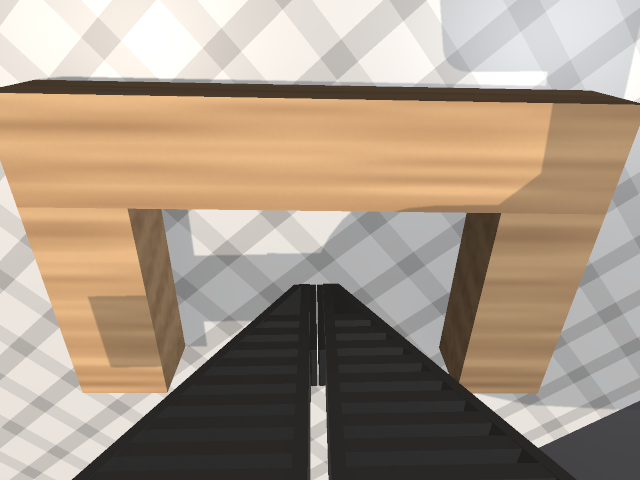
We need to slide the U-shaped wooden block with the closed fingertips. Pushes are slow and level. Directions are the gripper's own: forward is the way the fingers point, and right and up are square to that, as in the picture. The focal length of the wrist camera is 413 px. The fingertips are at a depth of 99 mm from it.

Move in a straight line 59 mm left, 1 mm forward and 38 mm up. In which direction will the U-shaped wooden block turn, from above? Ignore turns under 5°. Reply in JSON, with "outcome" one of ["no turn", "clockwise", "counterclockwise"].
{"outcome": "clockwise"}

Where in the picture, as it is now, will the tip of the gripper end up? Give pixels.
[10, 146]

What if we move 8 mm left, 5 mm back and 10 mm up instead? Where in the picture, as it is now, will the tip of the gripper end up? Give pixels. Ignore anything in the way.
[280, 277]

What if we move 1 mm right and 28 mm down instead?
[320, 381]

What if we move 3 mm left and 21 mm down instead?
[305, 364]

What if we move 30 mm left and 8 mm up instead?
[186, 275]
